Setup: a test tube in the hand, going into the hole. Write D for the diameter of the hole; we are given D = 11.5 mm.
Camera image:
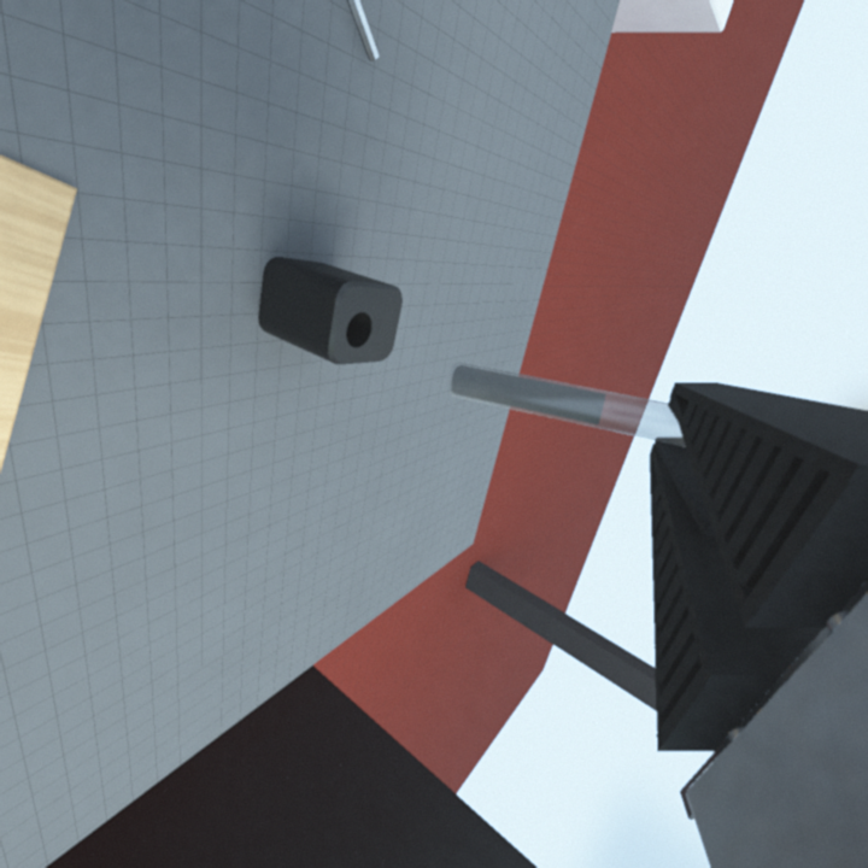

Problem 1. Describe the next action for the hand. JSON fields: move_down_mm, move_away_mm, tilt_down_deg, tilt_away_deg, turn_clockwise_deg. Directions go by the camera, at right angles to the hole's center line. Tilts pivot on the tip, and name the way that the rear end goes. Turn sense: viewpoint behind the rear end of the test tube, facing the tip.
{"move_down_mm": -3.0, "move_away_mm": 2.1, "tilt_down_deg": 10, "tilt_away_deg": -14, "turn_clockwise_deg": 0}
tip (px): (452, 378)
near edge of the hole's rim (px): (347, 325)
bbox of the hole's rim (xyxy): [346, 312, 372, 347]
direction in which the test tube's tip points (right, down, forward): [-0.93, -0.23, 0.28]
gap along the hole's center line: 39 mm
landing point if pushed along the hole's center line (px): (351, 337)
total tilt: 16.9°
